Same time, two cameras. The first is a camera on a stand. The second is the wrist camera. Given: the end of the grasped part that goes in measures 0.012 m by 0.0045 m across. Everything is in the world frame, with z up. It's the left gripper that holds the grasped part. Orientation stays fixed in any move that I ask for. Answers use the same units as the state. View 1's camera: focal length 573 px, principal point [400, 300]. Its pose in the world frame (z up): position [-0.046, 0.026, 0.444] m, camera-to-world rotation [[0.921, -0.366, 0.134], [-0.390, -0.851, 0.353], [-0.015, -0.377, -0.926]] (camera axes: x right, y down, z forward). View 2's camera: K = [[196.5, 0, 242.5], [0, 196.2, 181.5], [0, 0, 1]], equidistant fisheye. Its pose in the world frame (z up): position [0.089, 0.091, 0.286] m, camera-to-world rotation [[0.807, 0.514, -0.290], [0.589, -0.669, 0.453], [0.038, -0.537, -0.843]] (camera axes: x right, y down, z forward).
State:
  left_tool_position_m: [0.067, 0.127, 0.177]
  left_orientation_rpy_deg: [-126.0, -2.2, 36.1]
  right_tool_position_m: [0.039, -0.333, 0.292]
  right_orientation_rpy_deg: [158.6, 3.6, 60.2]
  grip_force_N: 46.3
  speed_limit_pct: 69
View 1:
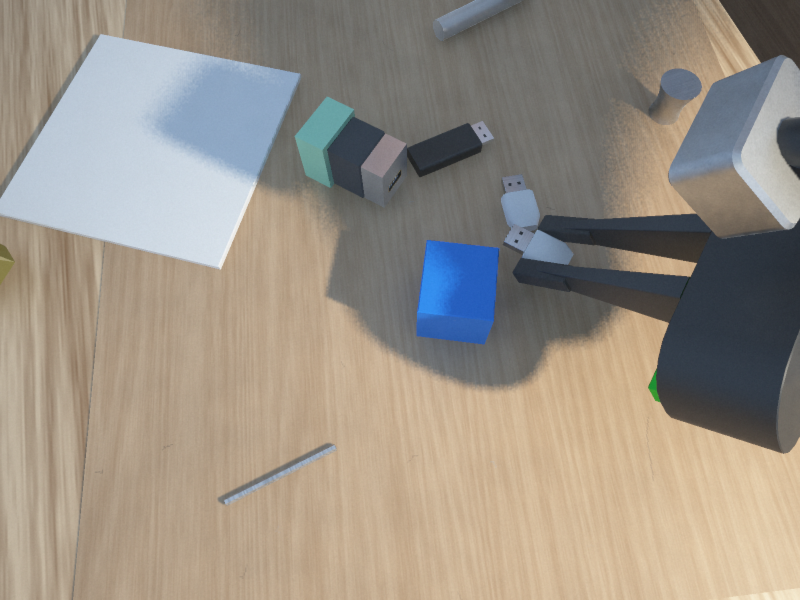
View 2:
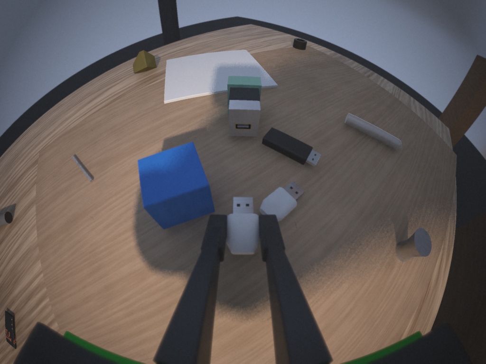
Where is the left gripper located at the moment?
[0.067, 0.127, 0.177]
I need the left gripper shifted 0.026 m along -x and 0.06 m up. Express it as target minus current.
[-0.026, 0.000, 0.060]
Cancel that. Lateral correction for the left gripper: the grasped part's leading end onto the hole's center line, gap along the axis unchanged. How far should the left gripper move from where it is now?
[0.000, 0.000, -0.004]
